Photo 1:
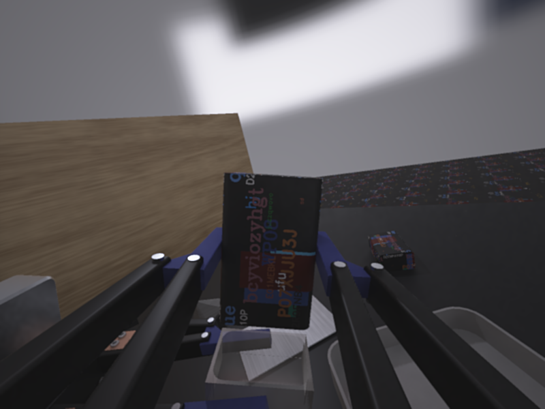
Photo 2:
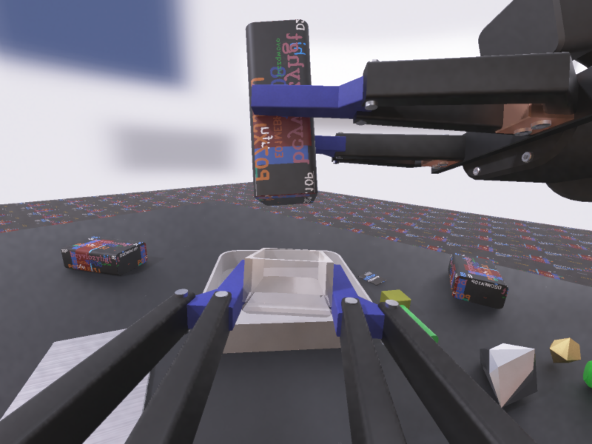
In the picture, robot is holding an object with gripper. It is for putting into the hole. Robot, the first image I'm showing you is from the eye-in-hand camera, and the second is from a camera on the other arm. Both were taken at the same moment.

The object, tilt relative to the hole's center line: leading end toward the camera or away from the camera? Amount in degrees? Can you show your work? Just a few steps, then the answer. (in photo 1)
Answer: Leading end at (265, 310)
50 mm back along its center line: (270, 228)
If it were straight, that would be at (270, 231)
The difference has a component of 3.2 px away from the camera
At about 0.63 px/mm, that's 3.2 / 0.63 = 5.1 mm
Its rear end leans asin(5.1 / 50) = 6° that way, so its leading end points toward the camera
Final answer: Toward, 6°
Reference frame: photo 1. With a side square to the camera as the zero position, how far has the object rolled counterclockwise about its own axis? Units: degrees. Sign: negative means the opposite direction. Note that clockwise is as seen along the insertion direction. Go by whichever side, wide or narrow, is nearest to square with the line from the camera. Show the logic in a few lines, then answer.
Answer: Across its leading end, its midline runs from (223, 307) to (307, 313)
Square to the camera, that would run from (223, 308) to (307, 313)
So it's rolled about 1° clockwise
Final answer: -1
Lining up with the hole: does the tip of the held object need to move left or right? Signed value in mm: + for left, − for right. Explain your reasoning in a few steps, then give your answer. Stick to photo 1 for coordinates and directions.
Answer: Leading end at (265, 310), hole at (262, 355)
Gap along the axis ≈ 28.7 mm
Pushed straight in, it lands at (262, 350)
Its miss has a component of 0.6 px right
Scale that way ≈ 1.63 px/mm
Offset = 0.6 / 1.63 = 0.4 mm
Final answer: 0.4
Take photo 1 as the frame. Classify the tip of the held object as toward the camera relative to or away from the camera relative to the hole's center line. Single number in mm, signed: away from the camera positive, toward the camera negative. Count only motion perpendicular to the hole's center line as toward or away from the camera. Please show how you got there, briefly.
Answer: Photo 1: leading end at (265, 310), hole at (262, 355)
Photo 2: leading end at (287, 200), hole at (291, 253)
Let g be the gap along the axis, d the offset away from photo 1's camera, and s the offset to the right in photo 1
s ≈ 0.4 mm
In photo 1 it looks 21.9 mm out along the axis: 0.68 g + 0.73 d = 21.9
In photo 2 it looks 28.6 mm out along the axis: 0.99 g + 0.1 s = 28.6
Solving: g = 28.8 mm, d = 3.1 mm
Final answer: 3.1
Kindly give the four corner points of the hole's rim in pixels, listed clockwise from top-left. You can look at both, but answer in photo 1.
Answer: (224, 330), (303, 336), (309, 386), (209, 379)
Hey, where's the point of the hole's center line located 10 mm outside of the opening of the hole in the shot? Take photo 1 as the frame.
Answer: (262, 341)
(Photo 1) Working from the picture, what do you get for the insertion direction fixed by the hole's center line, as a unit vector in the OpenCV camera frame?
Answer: [-0.06, 0.97, 0.24]
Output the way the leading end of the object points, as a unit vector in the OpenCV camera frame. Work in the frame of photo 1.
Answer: [-0.06, 0.99, 0.14]
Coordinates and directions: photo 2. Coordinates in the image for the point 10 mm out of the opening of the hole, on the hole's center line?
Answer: (292, 235)
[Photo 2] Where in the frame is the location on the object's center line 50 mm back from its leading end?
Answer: (283, 110)
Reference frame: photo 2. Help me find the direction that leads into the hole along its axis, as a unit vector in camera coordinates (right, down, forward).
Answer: [-0.05, 1.00, -0.02]
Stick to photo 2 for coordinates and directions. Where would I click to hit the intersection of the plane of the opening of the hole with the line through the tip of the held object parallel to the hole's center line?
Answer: (285, 253)
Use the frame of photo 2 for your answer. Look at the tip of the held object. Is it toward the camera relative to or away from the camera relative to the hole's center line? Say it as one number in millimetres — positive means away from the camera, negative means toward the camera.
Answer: 0.4
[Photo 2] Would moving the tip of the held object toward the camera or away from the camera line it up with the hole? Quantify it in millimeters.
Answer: Toward, 0.4 mm
